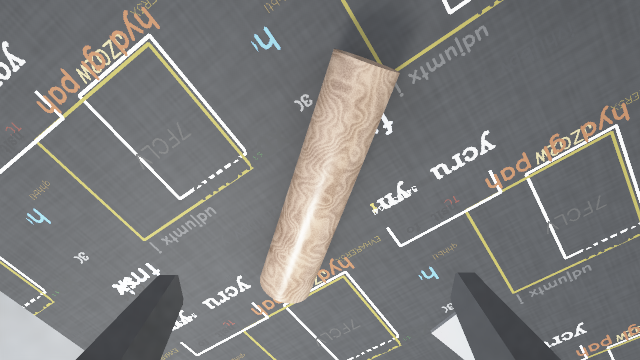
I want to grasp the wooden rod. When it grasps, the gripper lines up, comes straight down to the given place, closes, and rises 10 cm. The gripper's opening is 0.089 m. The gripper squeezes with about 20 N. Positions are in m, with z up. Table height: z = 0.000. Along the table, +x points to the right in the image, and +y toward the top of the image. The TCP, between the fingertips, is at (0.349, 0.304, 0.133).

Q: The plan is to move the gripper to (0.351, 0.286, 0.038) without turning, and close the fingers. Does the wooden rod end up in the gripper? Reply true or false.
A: false

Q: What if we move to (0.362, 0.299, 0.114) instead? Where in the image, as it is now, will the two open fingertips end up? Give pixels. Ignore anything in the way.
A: (234, 263) and (465, 262)

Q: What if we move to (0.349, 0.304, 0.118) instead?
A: (195, 258) and (437, 256)

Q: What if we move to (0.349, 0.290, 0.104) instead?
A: (211, 266) and (422, 264)
